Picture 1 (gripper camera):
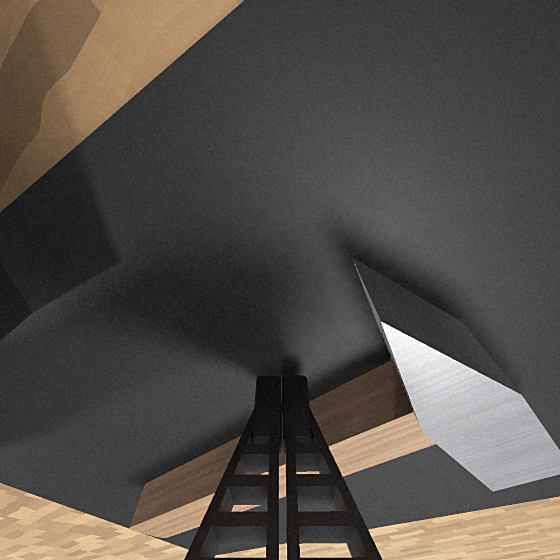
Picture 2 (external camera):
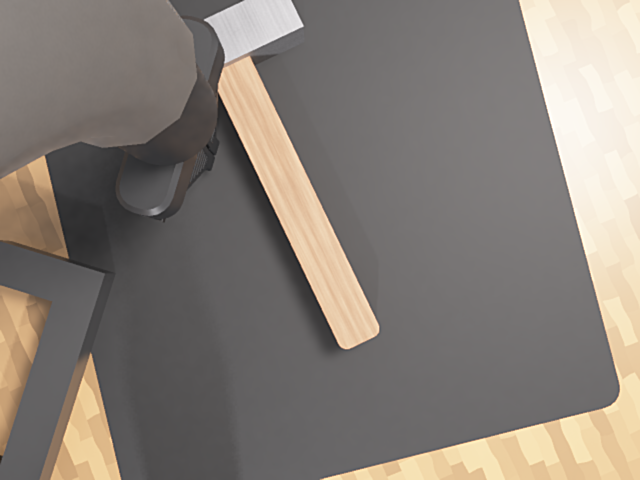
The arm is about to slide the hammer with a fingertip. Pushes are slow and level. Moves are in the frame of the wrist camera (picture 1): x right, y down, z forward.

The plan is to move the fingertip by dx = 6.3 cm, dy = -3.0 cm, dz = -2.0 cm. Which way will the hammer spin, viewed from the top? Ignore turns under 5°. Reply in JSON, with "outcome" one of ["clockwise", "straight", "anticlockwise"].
{"outcome": "clockwise"}

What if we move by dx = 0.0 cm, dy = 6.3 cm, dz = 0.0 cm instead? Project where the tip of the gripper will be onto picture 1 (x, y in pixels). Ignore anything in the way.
[281, 541]
